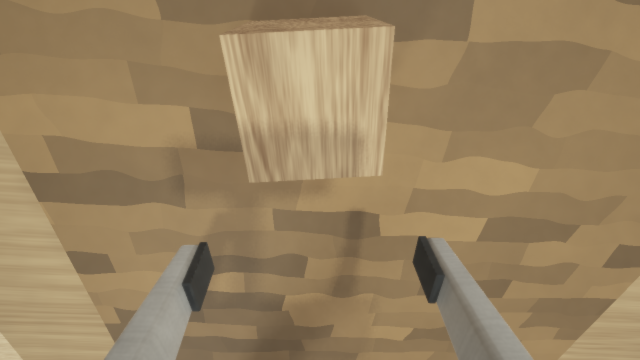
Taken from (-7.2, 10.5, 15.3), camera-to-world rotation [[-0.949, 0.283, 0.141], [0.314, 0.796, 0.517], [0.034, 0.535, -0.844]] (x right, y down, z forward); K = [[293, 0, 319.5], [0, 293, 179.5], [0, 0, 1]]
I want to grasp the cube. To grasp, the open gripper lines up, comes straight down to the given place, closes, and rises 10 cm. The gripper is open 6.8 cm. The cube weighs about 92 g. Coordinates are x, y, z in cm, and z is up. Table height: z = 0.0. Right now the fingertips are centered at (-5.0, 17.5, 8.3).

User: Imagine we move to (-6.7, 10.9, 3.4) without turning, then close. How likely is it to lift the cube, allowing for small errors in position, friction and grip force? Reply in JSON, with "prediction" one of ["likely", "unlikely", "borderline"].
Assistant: {"prediction": "borderline"}
